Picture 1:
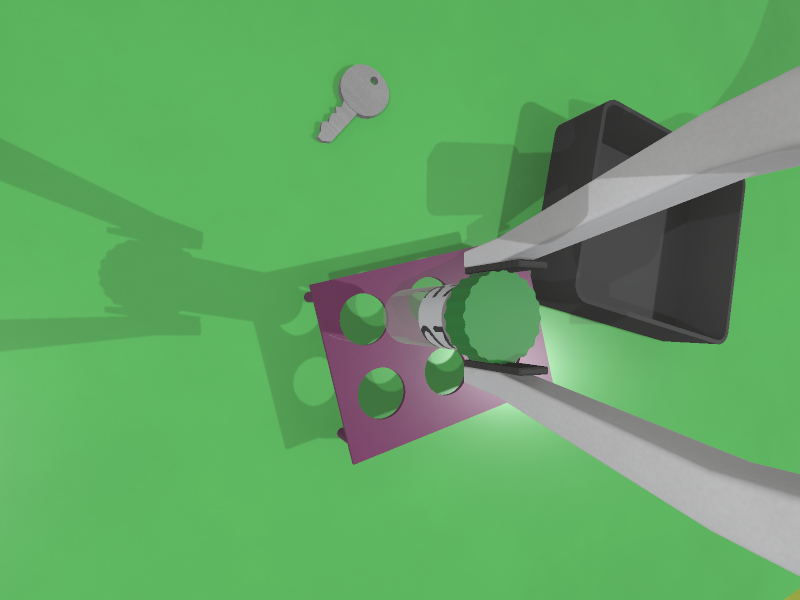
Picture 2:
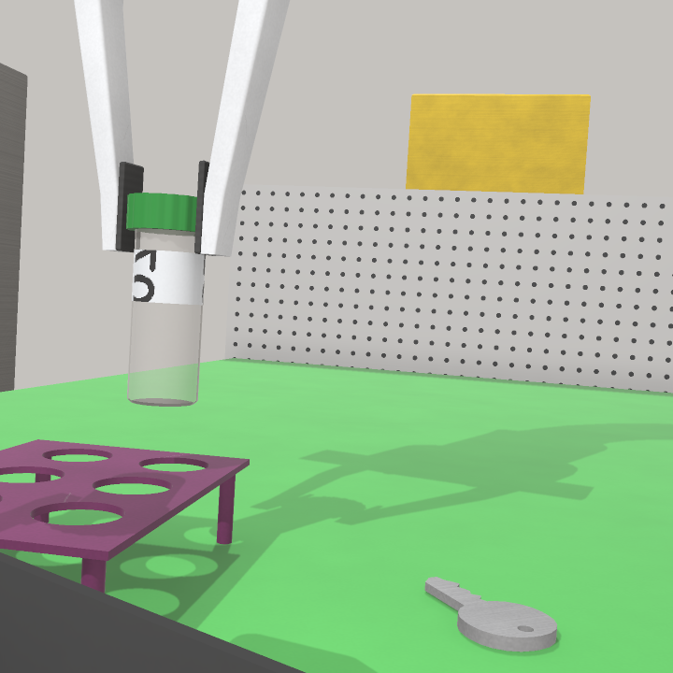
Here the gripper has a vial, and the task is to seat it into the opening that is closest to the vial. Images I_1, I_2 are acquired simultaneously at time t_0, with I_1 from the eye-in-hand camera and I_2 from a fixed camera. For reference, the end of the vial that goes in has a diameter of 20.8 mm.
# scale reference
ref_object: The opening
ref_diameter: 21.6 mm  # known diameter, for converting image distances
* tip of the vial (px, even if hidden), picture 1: (407, 316)
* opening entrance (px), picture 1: (364, 319)
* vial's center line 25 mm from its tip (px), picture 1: (439, 316)
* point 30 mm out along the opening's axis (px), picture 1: (394, 319)
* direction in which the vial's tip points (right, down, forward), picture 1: [-0.42, 0.03, 0.91]
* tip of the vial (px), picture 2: (162, 402)
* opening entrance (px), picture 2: (174, 464)
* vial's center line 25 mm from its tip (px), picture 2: (166, 318)
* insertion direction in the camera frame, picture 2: [-0.06, 1.00, 0.05]
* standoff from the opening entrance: 20.3 mm
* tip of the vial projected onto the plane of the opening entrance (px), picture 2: (159, 469)
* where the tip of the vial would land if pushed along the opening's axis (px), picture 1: (386, 316)

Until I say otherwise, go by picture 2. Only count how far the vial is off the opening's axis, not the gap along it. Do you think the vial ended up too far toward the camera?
Yes

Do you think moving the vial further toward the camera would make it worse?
Yes

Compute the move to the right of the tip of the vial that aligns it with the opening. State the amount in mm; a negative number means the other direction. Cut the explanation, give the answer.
+4.5

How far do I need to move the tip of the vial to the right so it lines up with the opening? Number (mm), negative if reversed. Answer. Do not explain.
+4.5
